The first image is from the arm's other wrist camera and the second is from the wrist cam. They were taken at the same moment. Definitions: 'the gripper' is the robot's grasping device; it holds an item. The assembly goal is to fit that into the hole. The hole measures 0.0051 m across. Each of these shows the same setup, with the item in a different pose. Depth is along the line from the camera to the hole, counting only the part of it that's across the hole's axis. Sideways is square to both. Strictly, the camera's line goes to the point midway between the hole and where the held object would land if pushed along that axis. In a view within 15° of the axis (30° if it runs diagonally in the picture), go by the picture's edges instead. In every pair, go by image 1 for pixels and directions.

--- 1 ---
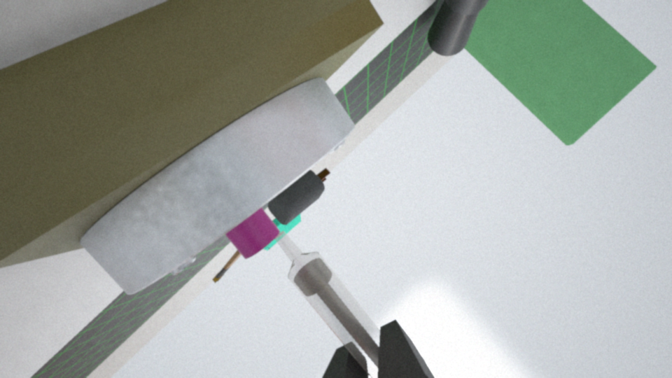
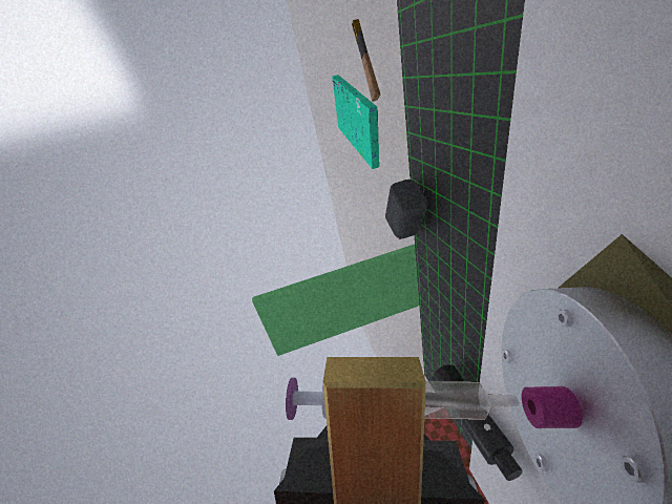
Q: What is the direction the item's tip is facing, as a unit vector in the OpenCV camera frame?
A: [-0.57, -0.79, -0.22]

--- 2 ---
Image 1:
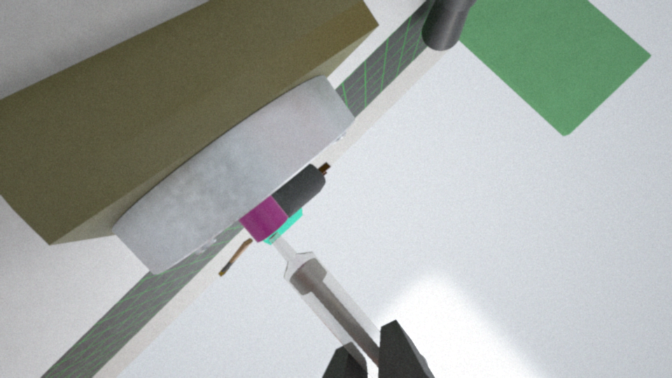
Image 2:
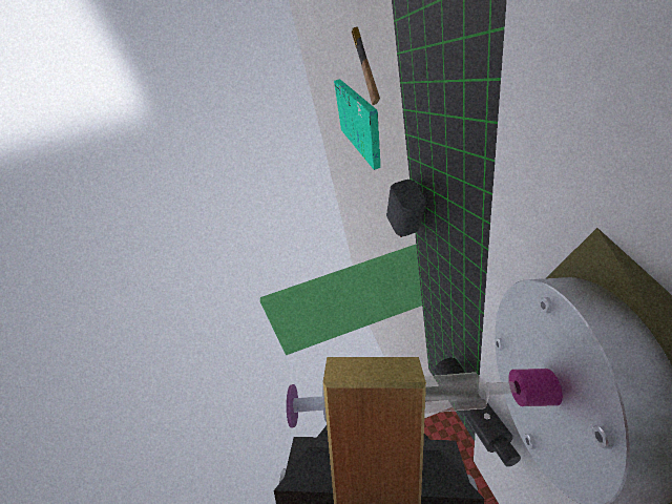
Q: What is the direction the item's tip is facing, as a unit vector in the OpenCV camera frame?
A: [-0.62, -0.77, -0.15]

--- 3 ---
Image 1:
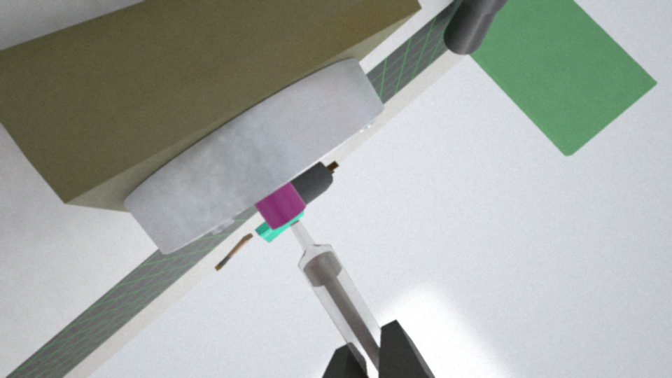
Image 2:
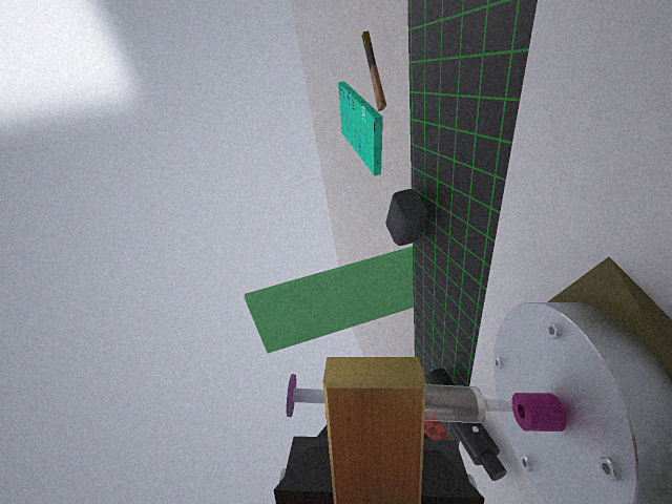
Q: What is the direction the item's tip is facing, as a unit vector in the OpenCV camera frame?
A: [-0.49, -0.85, -0.20]

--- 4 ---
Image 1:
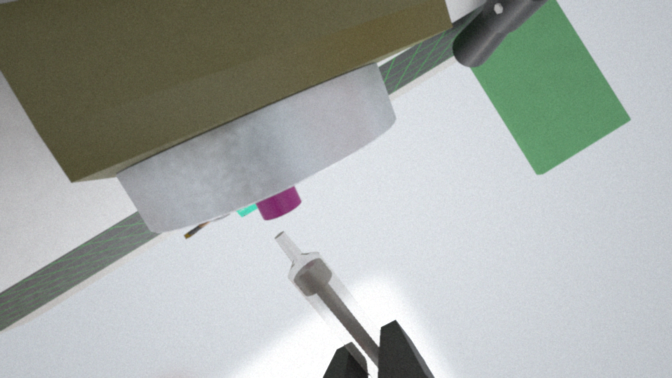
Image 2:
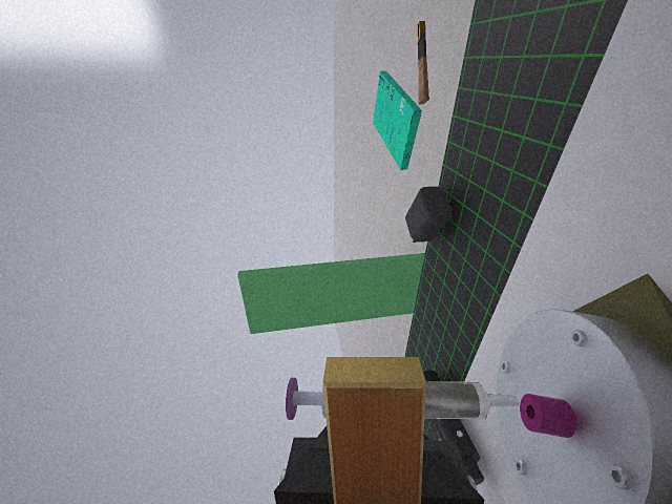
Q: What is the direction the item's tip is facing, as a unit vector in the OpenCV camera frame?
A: [-0.57, -0.79, -0.22]
